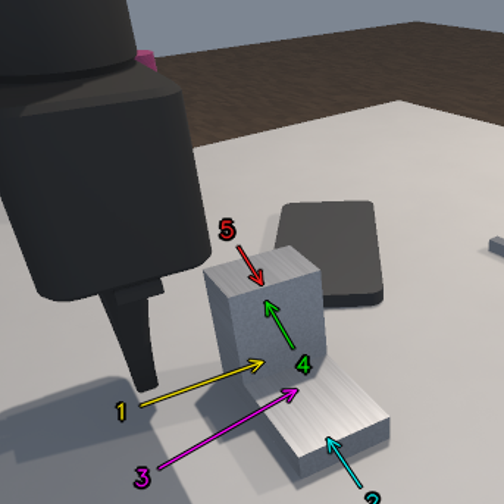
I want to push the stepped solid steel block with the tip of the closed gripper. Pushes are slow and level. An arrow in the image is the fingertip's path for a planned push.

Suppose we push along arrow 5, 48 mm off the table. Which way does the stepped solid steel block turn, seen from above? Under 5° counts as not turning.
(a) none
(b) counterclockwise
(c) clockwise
a
